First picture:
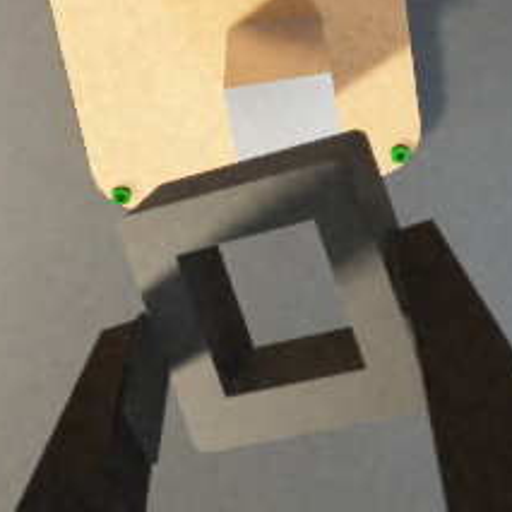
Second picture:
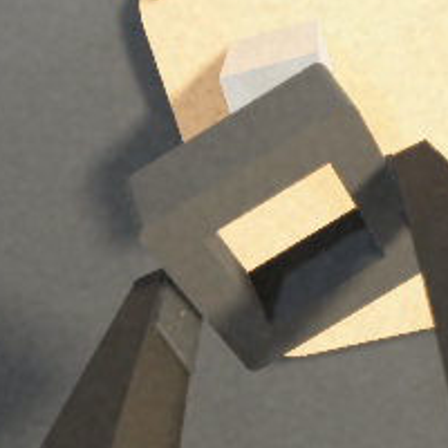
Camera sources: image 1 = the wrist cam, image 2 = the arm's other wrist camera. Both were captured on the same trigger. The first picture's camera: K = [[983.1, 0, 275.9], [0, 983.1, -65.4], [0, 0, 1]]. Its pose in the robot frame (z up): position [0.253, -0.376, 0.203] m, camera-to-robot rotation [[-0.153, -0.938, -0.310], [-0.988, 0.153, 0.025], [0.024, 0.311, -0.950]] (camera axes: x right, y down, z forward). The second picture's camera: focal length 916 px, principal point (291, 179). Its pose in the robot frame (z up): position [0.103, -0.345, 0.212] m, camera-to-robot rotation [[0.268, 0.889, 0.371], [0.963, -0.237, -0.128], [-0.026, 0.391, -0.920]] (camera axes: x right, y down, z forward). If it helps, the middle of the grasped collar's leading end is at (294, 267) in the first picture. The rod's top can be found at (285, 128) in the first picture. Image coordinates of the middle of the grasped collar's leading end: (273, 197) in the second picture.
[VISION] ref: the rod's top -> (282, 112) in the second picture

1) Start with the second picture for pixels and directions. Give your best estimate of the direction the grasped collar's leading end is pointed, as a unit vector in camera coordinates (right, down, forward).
[-0.28, -0.52, 0.80]
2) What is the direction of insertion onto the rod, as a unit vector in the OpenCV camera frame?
[0.03, -0.39, 0.92]
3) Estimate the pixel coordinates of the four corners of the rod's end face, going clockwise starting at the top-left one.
(218, 77), (317, 51), (343, 145), (248, 169)
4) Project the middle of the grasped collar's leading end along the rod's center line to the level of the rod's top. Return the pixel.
(282, 112)
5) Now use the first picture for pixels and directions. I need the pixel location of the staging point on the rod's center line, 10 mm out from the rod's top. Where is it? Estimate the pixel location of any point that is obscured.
(287, 156)
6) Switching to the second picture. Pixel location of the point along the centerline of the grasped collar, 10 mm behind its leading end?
(290, 232)
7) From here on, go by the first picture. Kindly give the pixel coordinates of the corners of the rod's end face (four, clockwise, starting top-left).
(223, 89), (331, 72), (345, 167), (241, 182)
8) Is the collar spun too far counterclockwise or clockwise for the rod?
Counterclockwise
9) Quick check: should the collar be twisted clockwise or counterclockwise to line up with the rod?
clockwise
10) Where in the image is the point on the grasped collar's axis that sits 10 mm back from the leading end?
(276, 297)
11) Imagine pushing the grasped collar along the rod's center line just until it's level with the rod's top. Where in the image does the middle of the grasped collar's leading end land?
(285, 128)
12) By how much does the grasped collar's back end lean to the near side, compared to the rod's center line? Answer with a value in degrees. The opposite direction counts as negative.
+13
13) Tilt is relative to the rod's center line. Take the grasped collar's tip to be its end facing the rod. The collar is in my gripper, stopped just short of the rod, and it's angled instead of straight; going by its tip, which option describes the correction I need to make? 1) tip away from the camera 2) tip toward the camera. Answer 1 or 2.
2
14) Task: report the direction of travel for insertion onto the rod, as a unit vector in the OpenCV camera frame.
[-0.02, -0.31, 0.95]
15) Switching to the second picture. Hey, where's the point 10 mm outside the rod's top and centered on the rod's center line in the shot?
(280, 128)
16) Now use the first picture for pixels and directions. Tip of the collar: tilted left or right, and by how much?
Right by 16°
